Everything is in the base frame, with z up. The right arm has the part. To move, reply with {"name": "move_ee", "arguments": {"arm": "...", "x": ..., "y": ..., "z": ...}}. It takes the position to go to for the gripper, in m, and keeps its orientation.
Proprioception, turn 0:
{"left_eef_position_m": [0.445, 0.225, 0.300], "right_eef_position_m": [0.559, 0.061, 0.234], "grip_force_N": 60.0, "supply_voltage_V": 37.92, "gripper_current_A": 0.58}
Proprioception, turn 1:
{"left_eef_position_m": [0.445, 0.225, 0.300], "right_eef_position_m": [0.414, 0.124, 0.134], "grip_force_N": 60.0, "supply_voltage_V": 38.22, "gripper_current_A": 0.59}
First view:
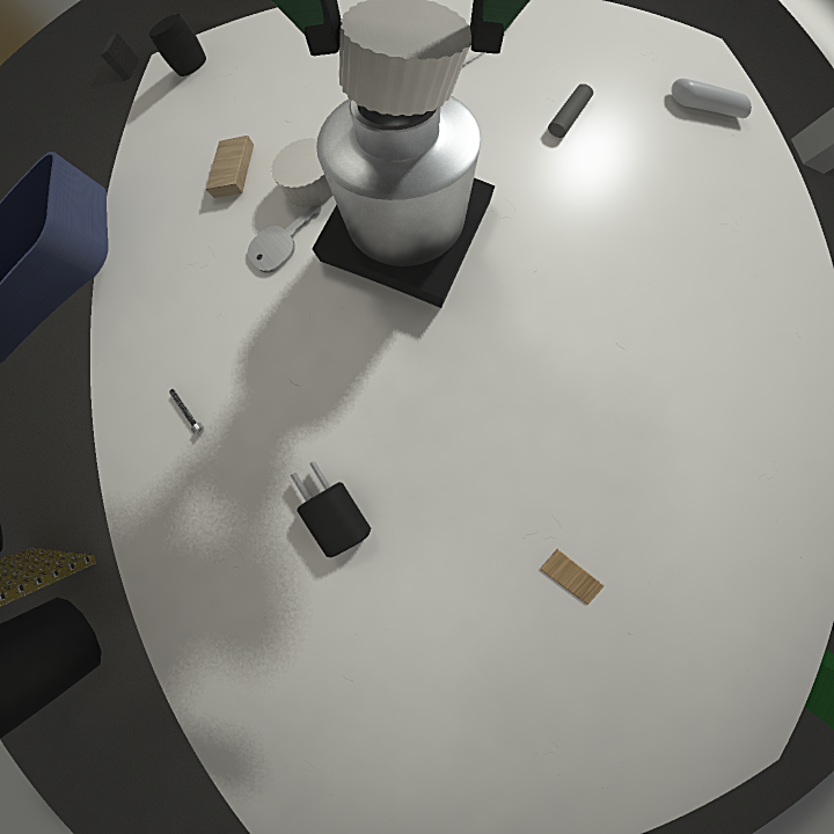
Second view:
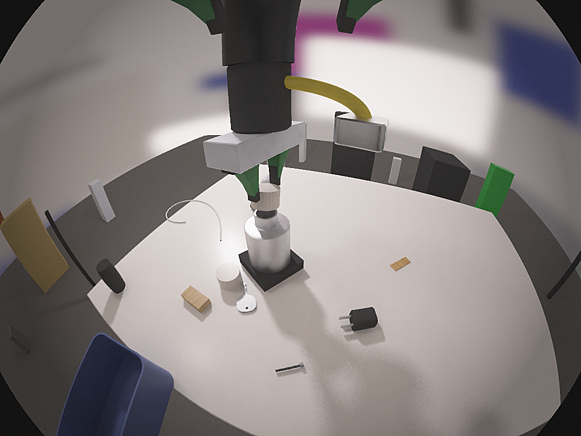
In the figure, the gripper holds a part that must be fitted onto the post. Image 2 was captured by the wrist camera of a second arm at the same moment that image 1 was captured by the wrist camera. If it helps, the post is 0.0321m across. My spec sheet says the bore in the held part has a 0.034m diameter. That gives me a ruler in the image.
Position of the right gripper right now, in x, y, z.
[0.414, 0.124, 0.134]
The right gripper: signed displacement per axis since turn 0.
[-0.145, 0.063, -0.100]
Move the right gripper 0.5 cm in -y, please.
{"name": "move_ee", "arguments": {"arm": "right", "x": 0.414, "y": 0.119, "z": 0.134}}
